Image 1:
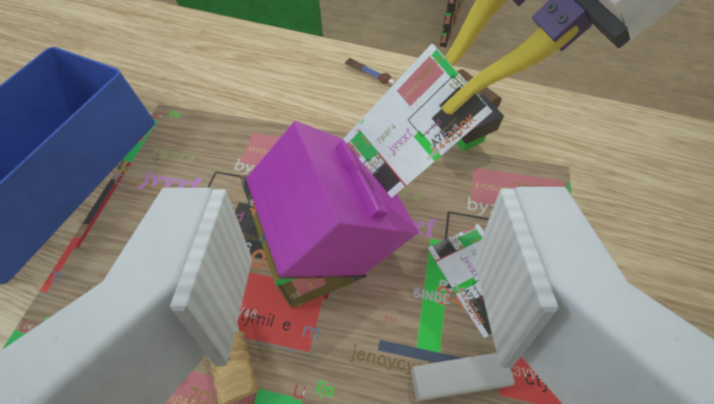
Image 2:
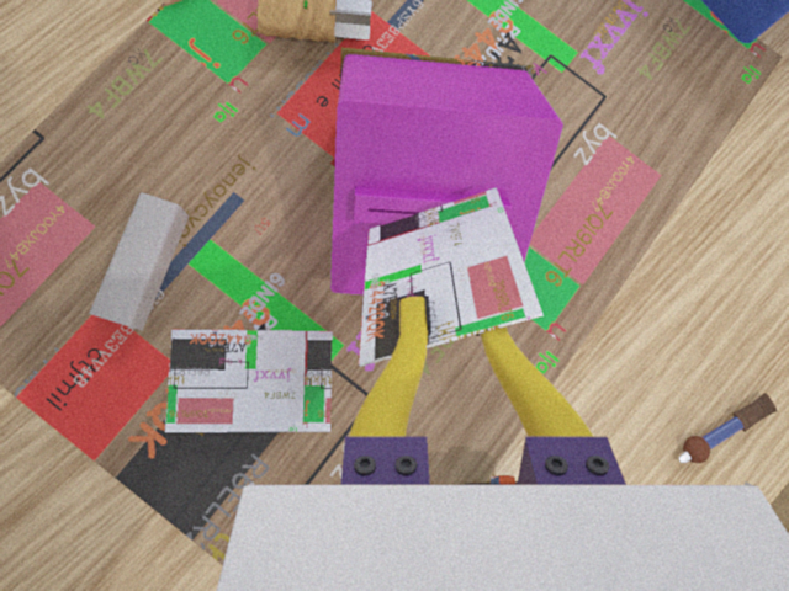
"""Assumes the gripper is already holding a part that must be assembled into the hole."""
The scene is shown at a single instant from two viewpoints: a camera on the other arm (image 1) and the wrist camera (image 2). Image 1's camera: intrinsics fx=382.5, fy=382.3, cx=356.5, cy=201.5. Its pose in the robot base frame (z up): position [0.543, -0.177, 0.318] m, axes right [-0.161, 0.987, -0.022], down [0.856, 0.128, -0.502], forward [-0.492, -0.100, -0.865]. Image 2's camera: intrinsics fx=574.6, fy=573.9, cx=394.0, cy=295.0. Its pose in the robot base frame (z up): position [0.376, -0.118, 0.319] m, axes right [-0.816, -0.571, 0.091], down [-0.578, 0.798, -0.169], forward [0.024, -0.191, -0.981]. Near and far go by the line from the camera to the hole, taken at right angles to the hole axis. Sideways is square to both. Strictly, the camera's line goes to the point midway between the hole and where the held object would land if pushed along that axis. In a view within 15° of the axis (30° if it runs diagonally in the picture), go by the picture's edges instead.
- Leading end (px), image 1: (367, 168)
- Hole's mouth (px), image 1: (364, 174)
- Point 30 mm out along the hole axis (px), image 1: (393, 147)
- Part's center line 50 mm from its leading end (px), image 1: (418, 119)
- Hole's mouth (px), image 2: (432, 214)
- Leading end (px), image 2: (431, 209)
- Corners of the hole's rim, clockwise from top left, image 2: (370, 208), (493, 217), (492, 220), (370, 211)
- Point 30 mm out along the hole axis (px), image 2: (438, 253)
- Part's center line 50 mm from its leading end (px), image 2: (439, 274)
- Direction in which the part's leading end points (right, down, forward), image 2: [0.00, -0.56, 0.83]
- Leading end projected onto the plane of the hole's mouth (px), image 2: (430, 200)
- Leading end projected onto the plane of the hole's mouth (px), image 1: (360, 175)
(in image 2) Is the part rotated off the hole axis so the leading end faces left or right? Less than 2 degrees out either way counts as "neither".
neither
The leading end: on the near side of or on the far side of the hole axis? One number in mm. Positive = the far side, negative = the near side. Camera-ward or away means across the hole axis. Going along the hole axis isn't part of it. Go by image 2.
-6.6
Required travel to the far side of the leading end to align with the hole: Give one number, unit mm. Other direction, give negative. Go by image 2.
6.6
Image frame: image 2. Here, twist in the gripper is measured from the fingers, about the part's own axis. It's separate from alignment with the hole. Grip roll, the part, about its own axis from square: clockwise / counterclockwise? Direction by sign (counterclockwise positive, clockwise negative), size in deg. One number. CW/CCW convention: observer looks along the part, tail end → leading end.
20.0
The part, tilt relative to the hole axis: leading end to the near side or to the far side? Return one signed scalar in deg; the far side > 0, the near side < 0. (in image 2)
4.1
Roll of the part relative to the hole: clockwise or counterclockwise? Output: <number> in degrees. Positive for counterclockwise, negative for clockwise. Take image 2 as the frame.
25.5
